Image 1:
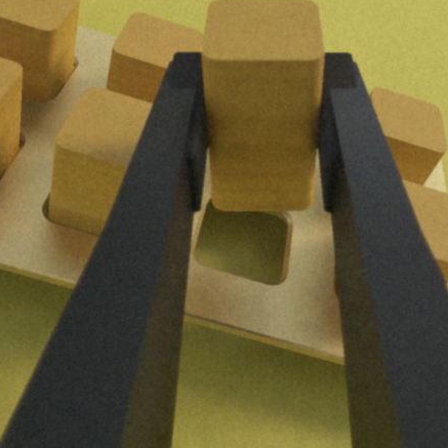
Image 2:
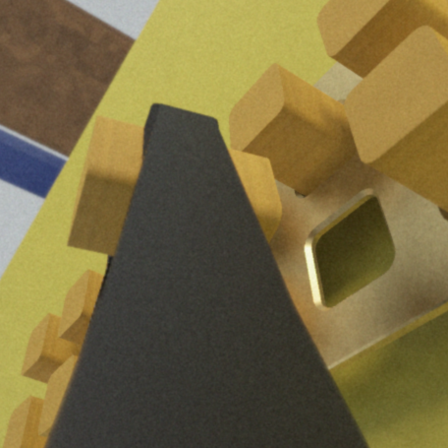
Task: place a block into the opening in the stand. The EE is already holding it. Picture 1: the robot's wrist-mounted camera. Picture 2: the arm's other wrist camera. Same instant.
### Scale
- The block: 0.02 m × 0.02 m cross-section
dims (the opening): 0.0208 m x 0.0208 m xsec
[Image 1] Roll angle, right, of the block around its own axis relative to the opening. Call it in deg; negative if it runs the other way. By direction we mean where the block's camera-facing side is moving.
7

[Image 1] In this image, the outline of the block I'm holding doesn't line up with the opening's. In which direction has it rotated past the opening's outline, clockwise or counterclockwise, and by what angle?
Counterclockwise, 7°.

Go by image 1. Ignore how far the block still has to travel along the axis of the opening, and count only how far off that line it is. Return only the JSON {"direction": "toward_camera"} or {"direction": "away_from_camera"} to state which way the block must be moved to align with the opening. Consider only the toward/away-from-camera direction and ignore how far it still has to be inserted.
{"direction": "away_from_camera"}

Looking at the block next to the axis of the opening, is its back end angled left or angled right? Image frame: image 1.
left
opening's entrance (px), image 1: [244, 234]
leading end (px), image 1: [262, 173]
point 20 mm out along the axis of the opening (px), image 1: [268, 178]
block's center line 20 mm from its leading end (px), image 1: [262, 98]
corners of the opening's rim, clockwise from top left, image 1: [210, 189], [290, 213], [282, 285], [191, 259]
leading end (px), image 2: [255, 220]
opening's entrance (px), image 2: [345, 248]
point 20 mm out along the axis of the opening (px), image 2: [273, 211]
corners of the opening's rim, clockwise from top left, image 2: [306, 238], [371, 186], [395, 261], [319, 311]
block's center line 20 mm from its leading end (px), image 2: [160, 197]
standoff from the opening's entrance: 23 mm
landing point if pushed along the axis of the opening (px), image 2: [341, 262]
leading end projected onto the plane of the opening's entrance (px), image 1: [234, 241]
